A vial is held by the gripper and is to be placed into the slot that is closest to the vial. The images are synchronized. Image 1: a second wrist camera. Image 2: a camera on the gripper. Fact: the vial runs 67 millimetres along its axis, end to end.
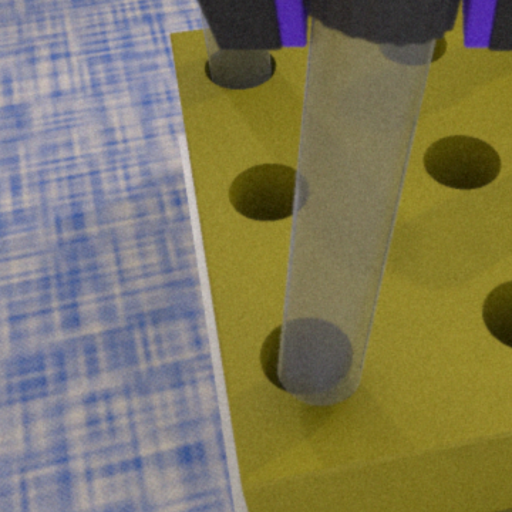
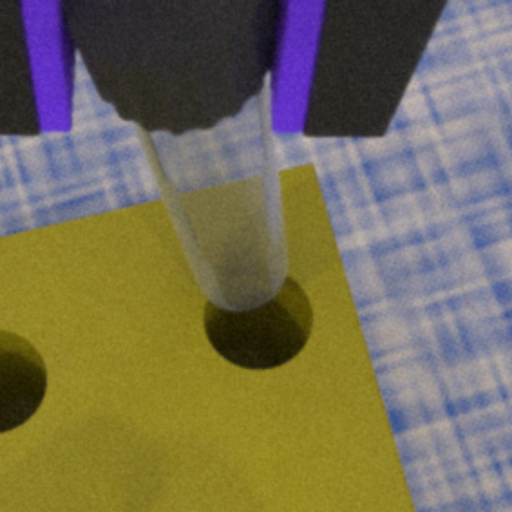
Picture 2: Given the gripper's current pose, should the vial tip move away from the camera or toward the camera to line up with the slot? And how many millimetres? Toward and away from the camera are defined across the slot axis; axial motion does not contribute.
5.6 mm toward
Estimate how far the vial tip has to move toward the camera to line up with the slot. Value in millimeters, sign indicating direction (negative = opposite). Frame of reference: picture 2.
5.6
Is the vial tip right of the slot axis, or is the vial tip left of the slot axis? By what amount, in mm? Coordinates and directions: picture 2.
3.2 mm left
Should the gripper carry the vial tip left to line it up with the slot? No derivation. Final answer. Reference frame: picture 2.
no
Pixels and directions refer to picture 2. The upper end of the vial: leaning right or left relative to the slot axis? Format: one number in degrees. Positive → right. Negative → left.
-7
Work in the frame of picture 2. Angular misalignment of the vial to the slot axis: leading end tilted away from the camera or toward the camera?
away
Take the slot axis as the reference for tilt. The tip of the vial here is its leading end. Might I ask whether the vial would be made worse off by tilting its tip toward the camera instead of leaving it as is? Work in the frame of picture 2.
No
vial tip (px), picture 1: (318, 376)
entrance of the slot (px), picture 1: (306, 355)
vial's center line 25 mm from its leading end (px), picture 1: (338, 253)
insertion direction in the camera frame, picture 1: [-0.01, 0.54, 0.84]
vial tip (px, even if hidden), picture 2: (241, 266)
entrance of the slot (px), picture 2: (258, 318)
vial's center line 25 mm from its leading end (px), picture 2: (223, 195)
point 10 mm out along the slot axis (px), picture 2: (263, 286)
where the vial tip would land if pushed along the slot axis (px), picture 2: (240, 277)
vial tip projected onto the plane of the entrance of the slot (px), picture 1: (319, 387)
